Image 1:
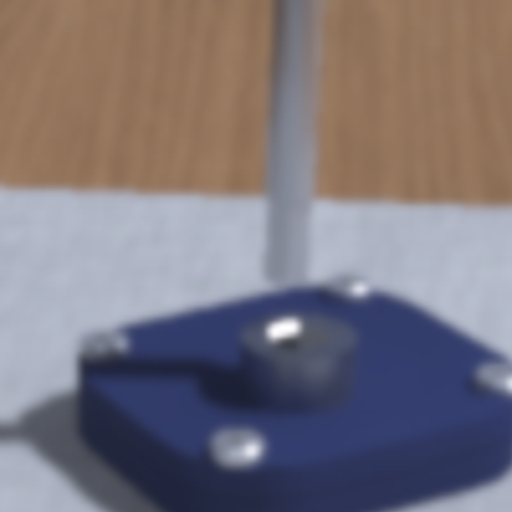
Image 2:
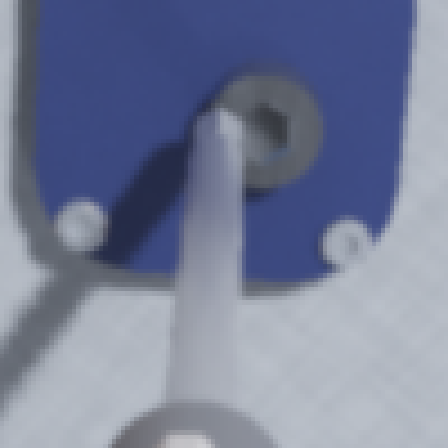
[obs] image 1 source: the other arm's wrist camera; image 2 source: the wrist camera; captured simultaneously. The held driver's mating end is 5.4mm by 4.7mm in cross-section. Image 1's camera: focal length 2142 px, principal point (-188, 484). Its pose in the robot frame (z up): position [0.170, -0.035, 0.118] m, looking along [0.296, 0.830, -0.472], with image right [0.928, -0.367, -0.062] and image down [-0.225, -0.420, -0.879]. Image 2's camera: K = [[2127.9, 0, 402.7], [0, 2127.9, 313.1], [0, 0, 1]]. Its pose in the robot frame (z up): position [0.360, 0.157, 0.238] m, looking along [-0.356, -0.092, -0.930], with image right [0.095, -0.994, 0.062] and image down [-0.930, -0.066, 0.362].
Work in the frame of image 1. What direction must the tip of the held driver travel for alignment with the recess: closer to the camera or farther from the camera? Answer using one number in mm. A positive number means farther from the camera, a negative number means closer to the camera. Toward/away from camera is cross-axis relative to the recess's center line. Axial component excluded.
-4.7

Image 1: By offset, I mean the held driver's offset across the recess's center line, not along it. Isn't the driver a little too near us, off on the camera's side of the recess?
No

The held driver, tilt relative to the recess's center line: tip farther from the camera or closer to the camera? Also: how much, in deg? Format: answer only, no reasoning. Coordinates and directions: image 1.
0.0 degrees

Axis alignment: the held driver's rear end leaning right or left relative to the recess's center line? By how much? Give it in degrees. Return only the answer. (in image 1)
0.0 degrees
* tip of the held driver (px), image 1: (285, 277)
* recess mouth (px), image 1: (298, 336)
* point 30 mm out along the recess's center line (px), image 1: (311, 77)
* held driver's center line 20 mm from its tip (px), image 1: (293, 107)
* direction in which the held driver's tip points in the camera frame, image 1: [0.06, 0.88, 0.47]
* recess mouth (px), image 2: (263, 132)
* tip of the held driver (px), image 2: (218, 131)
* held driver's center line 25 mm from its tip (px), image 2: (213, 206)
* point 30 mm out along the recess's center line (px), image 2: (264, 221)
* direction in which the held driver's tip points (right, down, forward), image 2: [-0.06, -0.36, 0.93]
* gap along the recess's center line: 5.1 mm
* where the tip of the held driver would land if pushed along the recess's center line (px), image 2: (219, 118)
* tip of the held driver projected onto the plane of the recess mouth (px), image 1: (283, 318)
